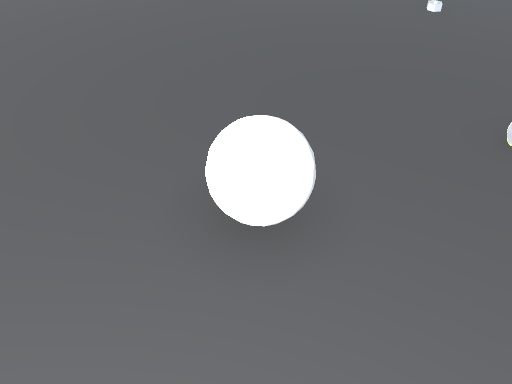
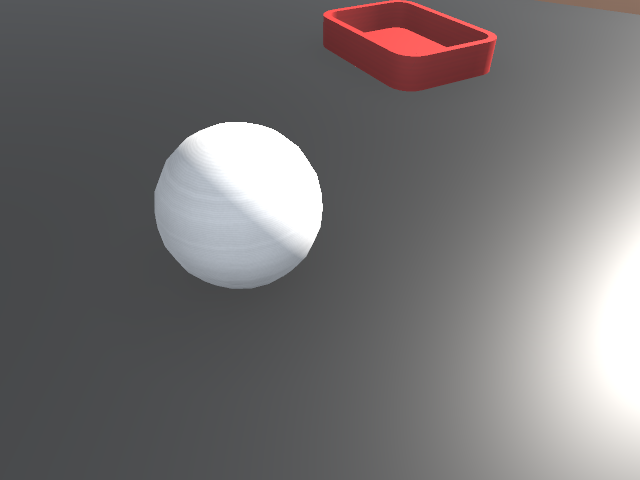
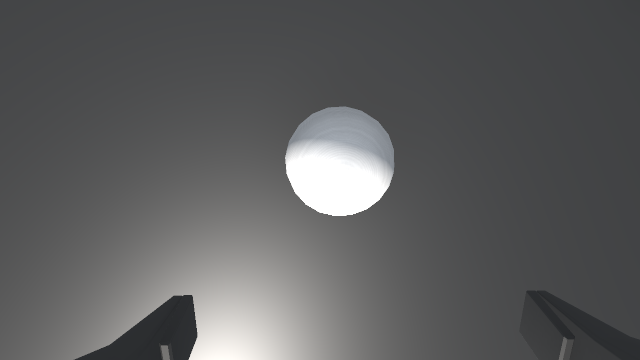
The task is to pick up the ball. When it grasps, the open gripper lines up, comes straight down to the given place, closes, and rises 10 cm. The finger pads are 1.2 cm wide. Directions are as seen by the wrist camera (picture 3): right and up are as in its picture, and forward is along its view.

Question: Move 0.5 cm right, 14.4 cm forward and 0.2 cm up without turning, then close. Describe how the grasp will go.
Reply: The fingers miss it, and close on air.

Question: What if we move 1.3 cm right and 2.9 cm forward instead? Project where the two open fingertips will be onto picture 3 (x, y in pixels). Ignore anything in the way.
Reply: [266, 284] and [519, 281]

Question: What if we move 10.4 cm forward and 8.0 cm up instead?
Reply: [258, 82] and [420, 81]

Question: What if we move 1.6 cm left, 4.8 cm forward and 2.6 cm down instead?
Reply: [190, 346] and [411, 343]

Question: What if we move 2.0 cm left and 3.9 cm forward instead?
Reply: [169, 278] and [405, 274]
